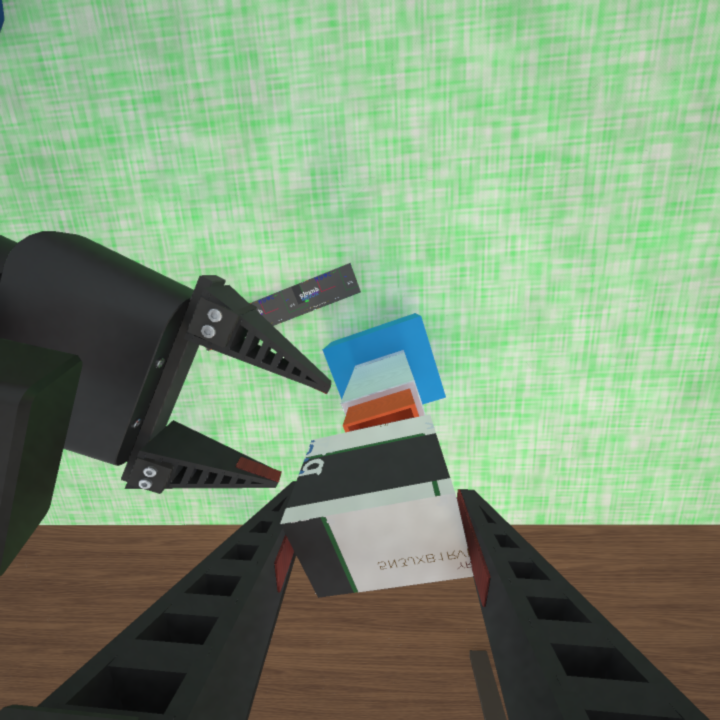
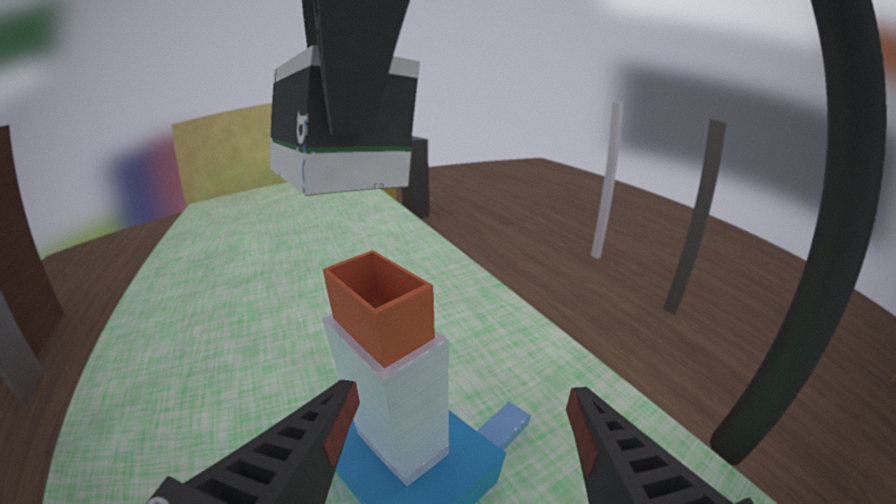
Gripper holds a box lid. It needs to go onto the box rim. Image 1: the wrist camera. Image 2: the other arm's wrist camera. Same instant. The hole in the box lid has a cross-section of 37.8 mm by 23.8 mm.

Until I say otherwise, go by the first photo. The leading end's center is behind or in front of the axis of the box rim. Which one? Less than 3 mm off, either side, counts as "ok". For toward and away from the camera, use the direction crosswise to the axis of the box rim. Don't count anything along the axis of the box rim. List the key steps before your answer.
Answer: The first photo: leading end at (379, 459), box rim at (385, 435)
The second photo: leading end at (329, 176), box rim at (373, 276)
Let g be the gap along the axis, d the offset away from the first photo's camera, and s the offset to the right in the first photo
s ≈ -2.4 mm
In the first photo it looks 8.2 mm out along the axis: 0.47 g + 0.88 d + 0.02 s = 8.2
In the second photo it looks 30.6 mm out along the axis: 0.87 g + 0.09 d + 0.49 s = 30.6
Solving: g = 37.6 mm, d = -10.7 mm
Answer: In front
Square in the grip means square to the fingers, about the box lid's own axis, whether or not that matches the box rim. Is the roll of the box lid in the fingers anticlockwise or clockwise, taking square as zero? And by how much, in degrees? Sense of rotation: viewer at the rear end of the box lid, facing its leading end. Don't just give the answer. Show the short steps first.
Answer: Across its leading end, its midline runs from (324, 470) to (437, 447)
Square in the fingers, that would run from (321, 457) to (438, 461)
So it's rolled about 16° anticlockwise
Answer: 16° anticlockwise
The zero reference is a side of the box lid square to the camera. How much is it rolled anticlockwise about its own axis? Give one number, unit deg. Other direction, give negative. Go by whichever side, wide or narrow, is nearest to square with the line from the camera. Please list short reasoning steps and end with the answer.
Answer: Across its leading end, its midline runs from (324, 470) to (437, 447)
Square to the camera, that would run from (321, 458) to (438, 460)
So it's rolled about 15° anticlockwise
Answer: 15
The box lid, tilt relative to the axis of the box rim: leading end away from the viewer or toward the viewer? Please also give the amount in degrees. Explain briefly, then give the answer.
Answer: If it were straight, the box lid would be seen about 32° from end-on
It's seen about 40° from end-on
Its rear end leans 40 - 32 = 8° away from the viewer, so its leading end points toward the viewer
Answer: 8° toward
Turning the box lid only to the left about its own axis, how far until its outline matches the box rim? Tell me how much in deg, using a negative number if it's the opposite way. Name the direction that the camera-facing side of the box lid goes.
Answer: 4
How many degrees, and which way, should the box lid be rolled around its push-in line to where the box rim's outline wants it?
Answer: 4° counterclockwise.
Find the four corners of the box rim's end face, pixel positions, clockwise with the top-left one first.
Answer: (342, 425), (414, 403), (428, 445), (358, 465)
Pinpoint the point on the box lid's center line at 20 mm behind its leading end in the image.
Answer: (379, 506)
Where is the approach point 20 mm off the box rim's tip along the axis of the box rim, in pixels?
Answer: (385, 458)
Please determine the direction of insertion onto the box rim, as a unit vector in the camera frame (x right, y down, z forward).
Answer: [0.06, -0.22, 0.97]
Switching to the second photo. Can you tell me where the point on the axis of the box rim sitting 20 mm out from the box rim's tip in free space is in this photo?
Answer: (367, 223)
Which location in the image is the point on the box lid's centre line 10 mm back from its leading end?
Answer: (330, 142)
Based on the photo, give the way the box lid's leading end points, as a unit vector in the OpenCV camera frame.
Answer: [-0.11, 0.92, 0.38]
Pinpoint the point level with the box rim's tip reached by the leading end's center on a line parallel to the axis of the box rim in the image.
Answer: (345, 286)
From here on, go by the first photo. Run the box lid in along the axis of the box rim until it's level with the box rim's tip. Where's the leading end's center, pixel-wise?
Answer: (380, 415)
